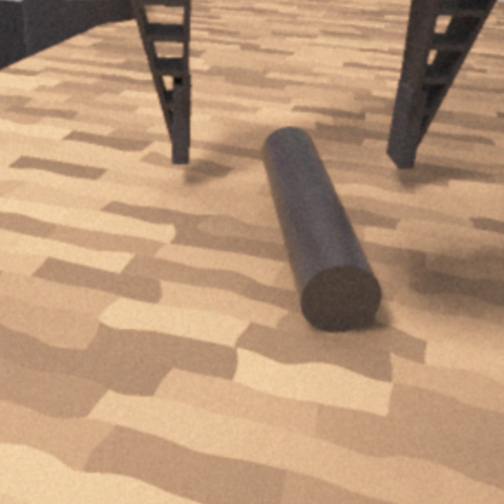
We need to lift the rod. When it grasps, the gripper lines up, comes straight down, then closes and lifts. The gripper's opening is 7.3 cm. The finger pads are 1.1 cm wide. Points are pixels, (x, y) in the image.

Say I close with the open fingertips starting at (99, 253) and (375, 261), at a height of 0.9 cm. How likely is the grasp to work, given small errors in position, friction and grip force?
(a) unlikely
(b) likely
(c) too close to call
c
